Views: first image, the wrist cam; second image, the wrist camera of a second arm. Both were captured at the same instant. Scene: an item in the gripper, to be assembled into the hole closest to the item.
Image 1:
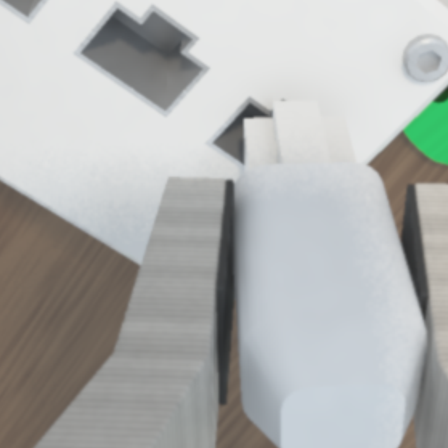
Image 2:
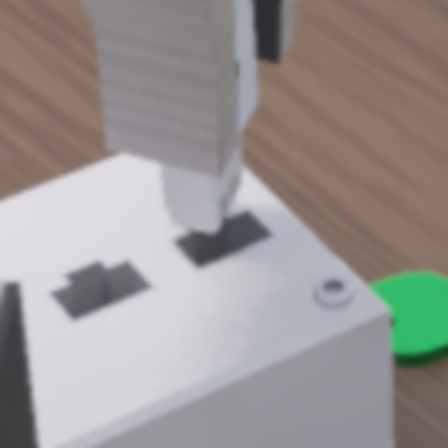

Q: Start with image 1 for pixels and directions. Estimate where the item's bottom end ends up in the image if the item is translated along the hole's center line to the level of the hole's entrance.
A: (291,126)

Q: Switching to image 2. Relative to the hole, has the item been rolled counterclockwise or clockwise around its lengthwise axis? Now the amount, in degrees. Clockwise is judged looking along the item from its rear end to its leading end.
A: Counterclockwise, 40°

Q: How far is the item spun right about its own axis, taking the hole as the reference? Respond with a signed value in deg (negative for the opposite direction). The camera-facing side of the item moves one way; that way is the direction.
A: 40

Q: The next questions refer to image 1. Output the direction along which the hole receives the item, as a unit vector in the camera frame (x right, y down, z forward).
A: [-0.06, -0.52, 0.86]

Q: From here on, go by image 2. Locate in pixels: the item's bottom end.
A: (207,205)

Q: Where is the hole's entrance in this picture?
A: (223,238)

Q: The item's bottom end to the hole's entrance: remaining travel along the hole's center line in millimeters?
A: 3.3 mm

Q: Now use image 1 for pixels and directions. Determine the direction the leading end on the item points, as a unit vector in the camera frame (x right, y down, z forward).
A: [-0.06, -0.51, 0.86]

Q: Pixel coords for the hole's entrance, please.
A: (269,149)

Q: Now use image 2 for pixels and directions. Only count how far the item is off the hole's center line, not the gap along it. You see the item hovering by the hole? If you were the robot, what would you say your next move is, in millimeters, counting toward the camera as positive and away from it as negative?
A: +3.6 mm

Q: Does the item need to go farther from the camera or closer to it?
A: Closer to the camera, by 3.6 mm.

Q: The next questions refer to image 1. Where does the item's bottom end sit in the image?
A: (293,140)

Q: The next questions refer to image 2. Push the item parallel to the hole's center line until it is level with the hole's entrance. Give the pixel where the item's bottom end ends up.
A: (208,223)

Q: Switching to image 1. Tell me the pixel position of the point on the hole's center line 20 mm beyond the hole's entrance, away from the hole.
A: (281,248)

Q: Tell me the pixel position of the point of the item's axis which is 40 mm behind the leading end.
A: (335,382)
